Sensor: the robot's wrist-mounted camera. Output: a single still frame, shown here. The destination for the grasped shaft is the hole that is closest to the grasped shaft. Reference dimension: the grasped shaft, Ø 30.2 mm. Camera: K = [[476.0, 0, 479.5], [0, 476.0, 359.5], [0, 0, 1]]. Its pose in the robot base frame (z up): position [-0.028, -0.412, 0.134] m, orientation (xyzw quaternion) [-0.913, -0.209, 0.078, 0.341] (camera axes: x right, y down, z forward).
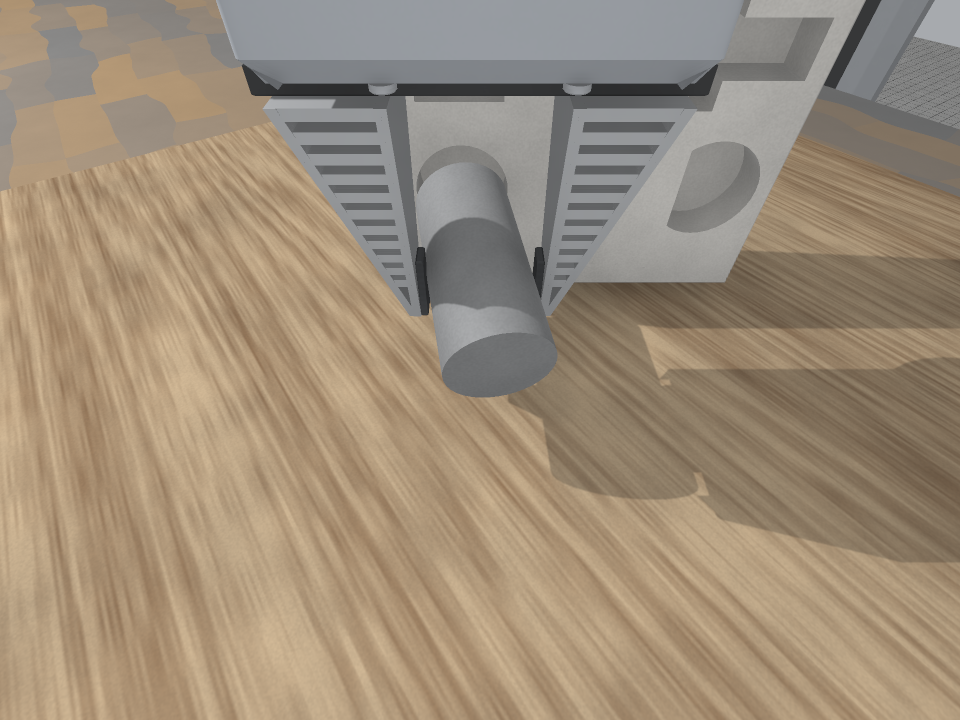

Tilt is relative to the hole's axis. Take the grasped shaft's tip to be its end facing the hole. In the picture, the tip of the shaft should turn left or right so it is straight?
right
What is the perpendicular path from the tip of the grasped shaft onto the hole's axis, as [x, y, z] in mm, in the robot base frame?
[0.0, 0.0, -0.1]
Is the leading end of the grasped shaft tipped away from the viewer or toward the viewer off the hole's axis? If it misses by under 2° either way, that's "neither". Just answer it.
toward
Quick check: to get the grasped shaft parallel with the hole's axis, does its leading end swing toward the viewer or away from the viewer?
away
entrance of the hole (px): (462, 190)
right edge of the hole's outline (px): (507, 193)
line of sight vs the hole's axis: 30°
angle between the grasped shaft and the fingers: 98°
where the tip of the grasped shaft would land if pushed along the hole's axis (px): (462, 190)
